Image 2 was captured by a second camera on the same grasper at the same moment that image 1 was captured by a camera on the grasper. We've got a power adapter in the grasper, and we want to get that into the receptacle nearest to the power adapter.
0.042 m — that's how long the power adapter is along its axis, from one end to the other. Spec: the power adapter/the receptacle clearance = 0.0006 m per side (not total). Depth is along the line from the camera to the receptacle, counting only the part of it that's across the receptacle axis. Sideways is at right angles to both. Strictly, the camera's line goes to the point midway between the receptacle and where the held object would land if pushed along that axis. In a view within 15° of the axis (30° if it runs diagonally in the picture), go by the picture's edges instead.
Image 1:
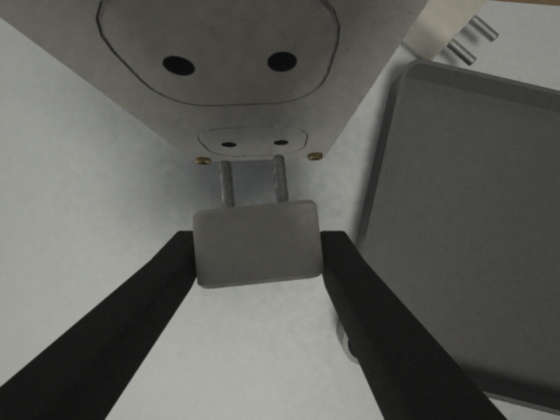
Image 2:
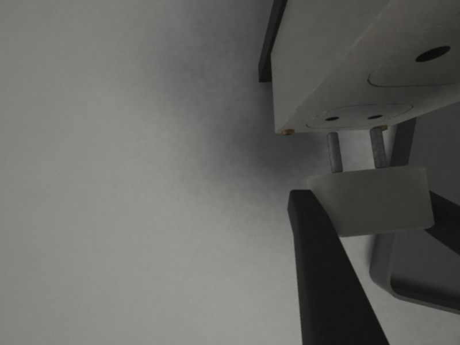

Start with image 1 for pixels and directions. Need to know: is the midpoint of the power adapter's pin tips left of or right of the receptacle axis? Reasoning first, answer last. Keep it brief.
Tip at (251, 159), receptacle at (255, 143)
Gap along the axis ≈ 6.0 mm
Pushed straight in, it lands at (251, 142)
Its miss has a component of 4.0 px left
Scale that way ≈ 2.78 px/mm
Offset = 4.0 / 2.78 = 1.4 mm
So: Left
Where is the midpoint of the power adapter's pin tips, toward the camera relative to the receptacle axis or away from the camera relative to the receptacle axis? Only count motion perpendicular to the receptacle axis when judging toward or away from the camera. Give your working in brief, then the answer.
Image 1: tip at (251, 159), receptacle at (255, 143)
Image 2: tip at (353, 130), receptacle at (353, 118)
Let g be the gap along the axis, d the offset away from image 1's camera, and s the offset to the right in image 1
s ≈ -1.4 mm
In image 1 it looks 5.3 mm out along the axis: 0.95 g + 0.33 d = 5.3
In image 2 it looks -0.3 mm across the axis (right is positive): -0.63 d + 0.78 s = -0.3
Solving: g = 6.0 mm, d = -1.3 mm
So: Toward
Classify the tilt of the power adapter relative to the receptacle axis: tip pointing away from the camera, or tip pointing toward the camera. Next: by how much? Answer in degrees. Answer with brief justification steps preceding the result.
If it were straight, the power adapter would be seen about 74° from end-on
It's seen about 74° from end-on
Its tail end leans 74 - 74 = 0°
So: 0°
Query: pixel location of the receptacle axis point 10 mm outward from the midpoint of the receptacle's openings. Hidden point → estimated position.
(255, 170)
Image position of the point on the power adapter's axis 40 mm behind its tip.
(262, 272)
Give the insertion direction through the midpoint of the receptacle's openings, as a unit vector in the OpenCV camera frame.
[-0.04, -1.00, 0.06]
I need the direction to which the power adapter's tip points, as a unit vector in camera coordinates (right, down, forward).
[-0.10, -0.99, 0.06]
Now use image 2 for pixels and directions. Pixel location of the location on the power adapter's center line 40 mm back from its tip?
(367, 223)
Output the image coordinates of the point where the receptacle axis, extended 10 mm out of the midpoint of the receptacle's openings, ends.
(355, 140)
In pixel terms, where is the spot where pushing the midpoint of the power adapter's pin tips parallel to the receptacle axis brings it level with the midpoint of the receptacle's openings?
(352, 117)
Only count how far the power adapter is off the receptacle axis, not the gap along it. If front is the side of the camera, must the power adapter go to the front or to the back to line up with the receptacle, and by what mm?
To the back, 1.9 mm.
